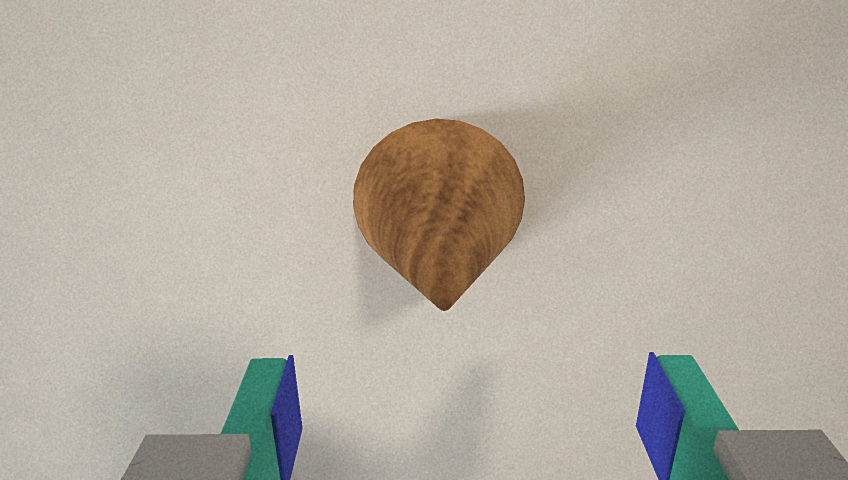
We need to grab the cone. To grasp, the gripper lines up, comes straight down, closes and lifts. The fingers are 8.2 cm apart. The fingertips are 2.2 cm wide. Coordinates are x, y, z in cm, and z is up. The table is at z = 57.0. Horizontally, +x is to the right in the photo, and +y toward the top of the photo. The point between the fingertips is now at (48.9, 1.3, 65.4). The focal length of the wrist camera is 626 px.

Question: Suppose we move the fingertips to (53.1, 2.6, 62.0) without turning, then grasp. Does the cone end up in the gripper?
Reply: No.
